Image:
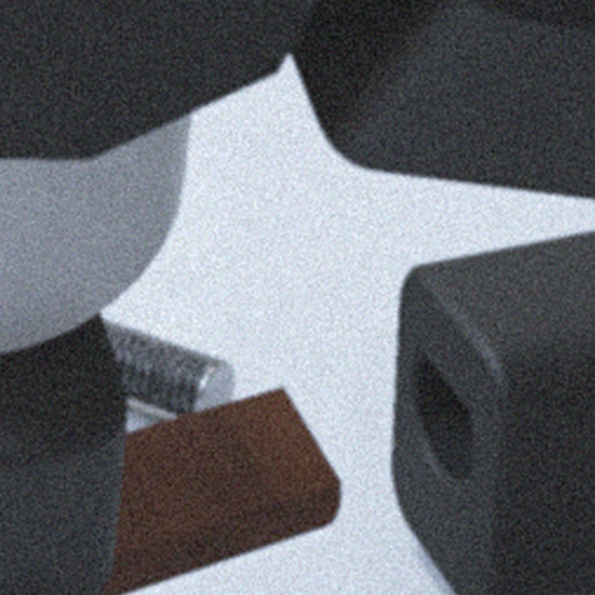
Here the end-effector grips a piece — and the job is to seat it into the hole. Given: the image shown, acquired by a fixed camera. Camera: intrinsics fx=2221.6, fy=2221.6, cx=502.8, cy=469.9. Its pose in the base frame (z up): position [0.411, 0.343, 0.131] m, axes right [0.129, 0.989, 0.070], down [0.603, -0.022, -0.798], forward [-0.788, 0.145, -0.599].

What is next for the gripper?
Tilt the piece's back end 4° toward the top of the picture and 9° away from the viewer, pivoting on its tip. Twist it 22° anticlockwise, as seen from its back end. Shift the piece 1.6 mm toward the top of the picture and 9.6 mm away from the viewer. Then slide it straight in.
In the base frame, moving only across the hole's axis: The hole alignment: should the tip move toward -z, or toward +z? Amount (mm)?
-z, 4.8 mm
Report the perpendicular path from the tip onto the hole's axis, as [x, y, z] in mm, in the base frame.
[-8.0, -2.7, -4.8]
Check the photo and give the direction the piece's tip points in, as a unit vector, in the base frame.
[-0.47, 0.88, -0.04]
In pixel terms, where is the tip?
(302, 457)
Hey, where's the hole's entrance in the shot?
(440, 415)
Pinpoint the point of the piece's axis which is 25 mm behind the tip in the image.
(144, 507)
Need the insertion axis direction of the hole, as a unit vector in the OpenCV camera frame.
[0.90, -0.21, 0.39]
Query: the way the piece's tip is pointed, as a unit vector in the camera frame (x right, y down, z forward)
[0.81, -0.27, 0.52]
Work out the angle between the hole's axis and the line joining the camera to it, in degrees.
68°
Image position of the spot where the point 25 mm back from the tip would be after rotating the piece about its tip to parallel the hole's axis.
(132, 496)
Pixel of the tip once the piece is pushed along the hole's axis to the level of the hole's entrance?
(467, 420)
